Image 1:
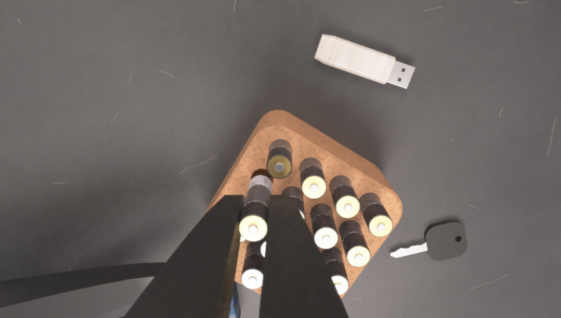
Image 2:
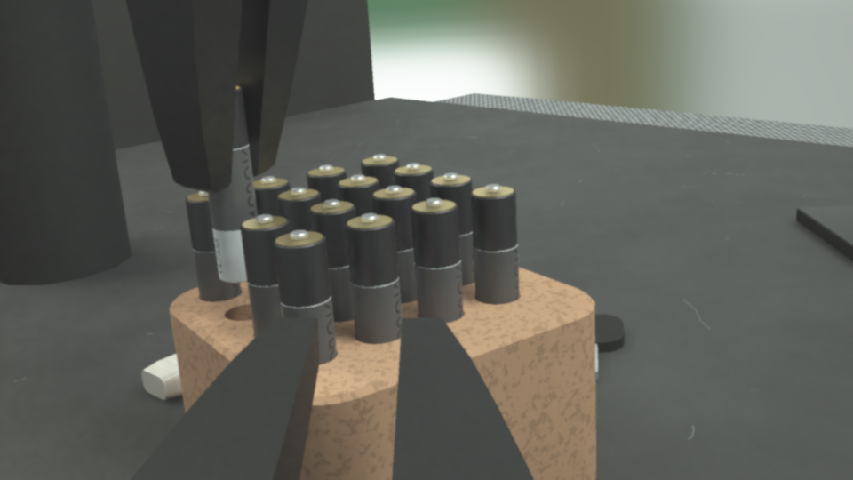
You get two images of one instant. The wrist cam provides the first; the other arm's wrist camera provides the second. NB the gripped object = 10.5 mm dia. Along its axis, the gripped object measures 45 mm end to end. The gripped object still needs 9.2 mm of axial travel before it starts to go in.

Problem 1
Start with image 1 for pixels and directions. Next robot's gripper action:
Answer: It's lined up and straight, so guide it straight in.
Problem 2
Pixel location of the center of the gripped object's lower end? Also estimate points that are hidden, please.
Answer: (260, 186)
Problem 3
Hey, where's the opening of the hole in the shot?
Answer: (262, 179)
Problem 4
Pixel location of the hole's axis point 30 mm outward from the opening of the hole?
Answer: (257, 203)
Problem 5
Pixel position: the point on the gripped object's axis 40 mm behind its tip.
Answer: (254, 223)
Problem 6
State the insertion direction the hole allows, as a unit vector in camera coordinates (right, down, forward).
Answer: [0.00, -0.28, 0.96]
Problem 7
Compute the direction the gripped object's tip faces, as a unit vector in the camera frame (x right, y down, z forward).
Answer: [0.00, -0.28, 0.96]
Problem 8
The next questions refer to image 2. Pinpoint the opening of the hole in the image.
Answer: (247, 312)
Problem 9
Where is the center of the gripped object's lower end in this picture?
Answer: (242, 275)
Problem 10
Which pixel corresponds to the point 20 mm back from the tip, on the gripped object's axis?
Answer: (231, 193)
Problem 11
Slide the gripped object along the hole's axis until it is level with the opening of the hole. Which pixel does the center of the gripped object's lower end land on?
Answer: (247, 312)
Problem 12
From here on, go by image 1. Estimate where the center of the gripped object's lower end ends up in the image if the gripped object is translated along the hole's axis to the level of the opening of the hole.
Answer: (262, 179)
